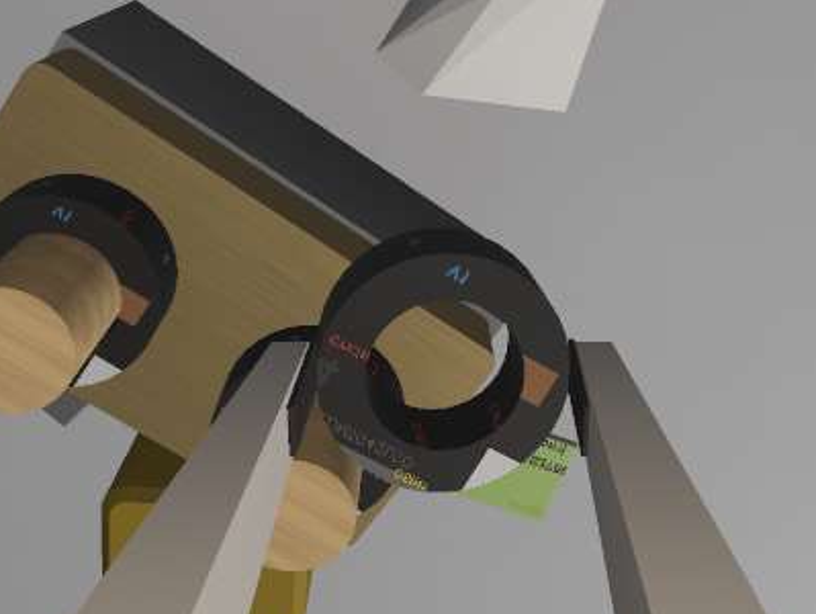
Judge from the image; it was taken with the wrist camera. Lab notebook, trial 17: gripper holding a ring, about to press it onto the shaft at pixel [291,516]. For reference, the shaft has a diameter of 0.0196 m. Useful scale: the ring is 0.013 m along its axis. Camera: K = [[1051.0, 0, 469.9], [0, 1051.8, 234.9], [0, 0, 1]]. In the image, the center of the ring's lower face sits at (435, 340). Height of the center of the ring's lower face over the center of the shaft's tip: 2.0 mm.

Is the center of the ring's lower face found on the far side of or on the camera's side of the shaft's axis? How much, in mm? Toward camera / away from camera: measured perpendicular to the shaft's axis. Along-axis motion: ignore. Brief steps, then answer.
Leading end at (435, 340), shaft at (291, 516)
Gap along the axis ≈ 2.0 mm
Pushed straight on, it lands at (435, 335)
Its miss has a component of 194.9 px towards the camera
Scale that way ≈ 6.02 px/mm
Offset = 194.9 / 6.02 = 32.4 mm
Answer: 32.4 mm to the camera's side
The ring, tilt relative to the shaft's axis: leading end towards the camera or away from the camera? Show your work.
If it were straight, the ring would be seen about 25° from end-on
It's seen about 21° from end-on
Its rear end leans 25 - 21 = 4° towards the camera, so its leading end points away from the camera
Answer: away
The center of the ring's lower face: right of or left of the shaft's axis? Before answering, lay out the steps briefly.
Leading end at (435, 340), shaft at (291, 516)
Gap along the axis ≈ 2.0 mm
Pushed straight on, it lands at (435, 335)
Its miss has a component of 122.3 px right
Scale that way ≈ 6.8 px/mm
Offset = 122.3 / 6.8 = 18.0 mm
Answer: right
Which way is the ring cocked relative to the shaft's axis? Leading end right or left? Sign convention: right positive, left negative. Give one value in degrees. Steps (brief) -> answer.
Leading end at (435, 340)
10 mm back along its center line: (443, 367)
If it were straight, that would be at (436, 372)
The difference has a component of 6.0 px right
At about 7.52 px/mm, that's 6.0 / 7.52 = 0.8 mm
Its rear end leans asin(0.8 / 10) = 5° that way, so its leading end points left
Answer: -5
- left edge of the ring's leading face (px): (318, 331)
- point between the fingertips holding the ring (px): (442, 361)
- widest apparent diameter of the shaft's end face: 130 px
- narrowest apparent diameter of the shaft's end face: 110 px
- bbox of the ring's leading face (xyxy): [318, 228, 549, 447]
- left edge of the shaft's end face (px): (226, 510)
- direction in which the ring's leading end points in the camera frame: [-0.13, -0.25, 0.96]
